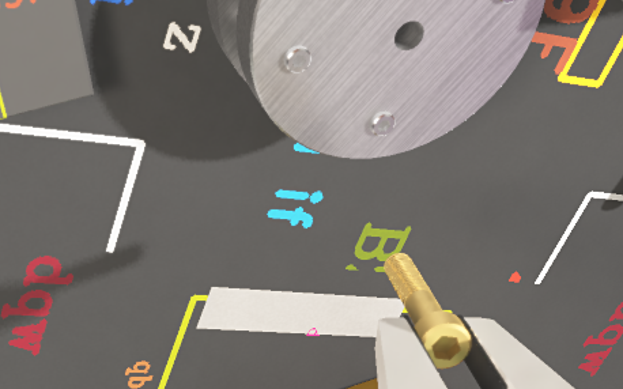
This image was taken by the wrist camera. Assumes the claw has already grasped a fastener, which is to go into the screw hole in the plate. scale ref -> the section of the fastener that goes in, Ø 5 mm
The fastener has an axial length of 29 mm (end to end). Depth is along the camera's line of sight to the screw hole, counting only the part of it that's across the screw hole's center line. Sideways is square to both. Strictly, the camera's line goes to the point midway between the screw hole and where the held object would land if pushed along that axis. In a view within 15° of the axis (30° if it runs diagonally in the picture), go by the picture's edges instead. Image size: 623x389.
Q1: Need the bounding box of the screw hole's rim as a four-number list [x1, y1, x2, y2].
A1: [394, 20, 424, 50]
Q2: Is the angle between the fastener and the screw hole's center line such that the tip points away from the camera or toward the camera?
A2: away
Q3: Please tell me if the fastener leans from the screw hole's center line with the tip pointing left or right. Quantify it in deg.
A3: right, 1°
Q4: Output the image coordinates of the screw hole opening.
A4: [409, 35]
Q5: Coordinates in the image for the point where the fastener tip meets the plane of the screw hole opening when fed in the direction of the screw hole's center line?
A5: [357, 210]
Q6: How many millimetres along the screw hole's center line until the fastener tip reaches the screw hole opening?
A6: 17.1 mm
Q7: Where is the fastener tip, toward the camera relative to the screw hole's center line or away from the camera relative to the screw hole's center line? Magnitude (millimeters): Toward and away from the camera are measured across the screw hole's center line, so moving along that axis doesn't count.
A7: away, 23.4 mm
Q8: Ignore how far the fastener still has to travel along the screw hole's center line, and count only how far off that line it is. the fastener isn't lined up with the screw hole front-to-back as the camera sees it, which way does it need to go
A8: forward, toward the camera
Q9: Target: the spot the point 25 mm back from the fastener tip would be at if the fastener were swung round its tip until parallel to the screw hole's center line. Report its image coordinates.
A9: [468, 361]
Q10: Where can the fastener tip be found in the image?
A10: [397, 265]
